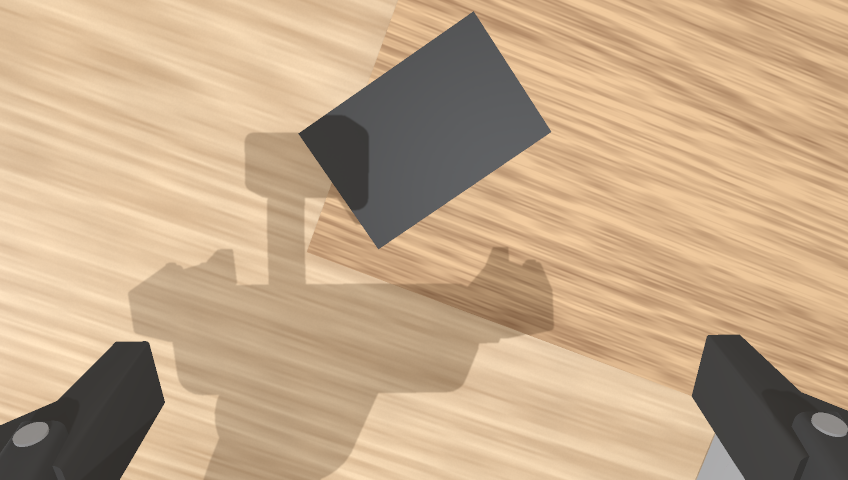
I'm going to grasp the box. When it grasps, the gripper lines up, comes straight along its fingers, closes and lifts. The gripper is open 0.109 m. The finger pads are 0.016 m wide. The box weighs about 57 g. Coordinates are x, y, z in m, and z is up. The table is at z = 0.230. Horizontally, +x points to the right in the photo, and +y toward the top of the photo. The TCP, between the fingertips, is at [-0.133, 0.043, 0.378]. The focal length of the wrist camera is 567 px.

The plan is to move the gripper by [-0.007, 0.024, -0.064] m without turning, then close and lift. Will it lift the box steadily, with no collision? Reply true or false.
false

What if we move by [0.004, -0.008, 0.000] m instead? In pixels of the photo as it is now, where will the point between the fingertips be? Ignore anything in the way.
[450, 409]
